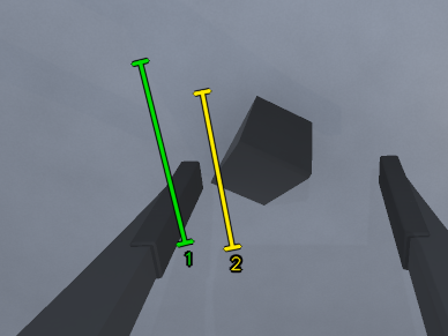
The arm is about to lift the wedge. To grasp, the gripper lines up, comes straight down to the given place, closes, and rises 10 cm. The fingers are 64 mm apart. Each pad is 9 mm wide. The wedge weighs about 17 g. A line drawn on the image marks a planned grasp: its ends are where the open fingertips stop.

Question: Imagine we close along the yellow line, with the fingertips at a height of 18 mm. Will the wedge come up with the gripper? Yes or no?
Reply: No
